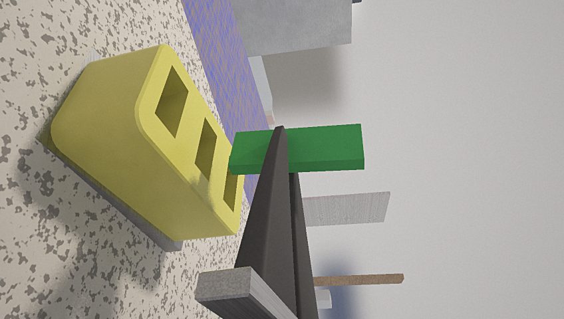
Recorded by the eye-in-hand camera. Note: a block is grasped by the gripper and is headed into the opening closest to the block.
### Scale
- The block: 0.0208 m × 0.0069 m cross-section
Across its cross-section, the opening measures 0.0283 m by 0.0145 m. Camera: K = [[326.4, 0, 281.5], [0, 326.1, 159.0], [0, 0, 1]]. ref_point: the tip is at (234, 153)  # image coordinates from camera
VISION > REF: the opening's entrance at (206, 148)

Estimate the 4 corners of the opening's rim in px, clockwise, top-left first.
(204, 116), (217, 136), (208, 181), (194, 163)
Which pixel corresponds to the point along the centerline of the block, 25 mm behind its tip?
(286, 150)
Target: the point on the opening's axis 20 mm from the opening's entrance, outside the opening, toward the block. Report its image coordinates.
(246, 141)
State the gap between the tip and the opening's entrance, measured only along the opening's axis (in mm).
13
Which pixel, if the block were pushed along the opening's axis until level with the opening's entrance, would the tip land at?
(208, 157)
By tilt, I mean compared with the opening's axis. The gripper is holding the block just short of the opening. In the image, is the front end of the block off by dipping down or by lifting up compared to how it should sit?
up
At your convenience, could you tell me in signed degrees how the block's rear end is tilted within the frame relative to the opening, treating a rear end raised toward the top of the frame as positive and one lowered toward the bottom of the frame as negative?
-6°
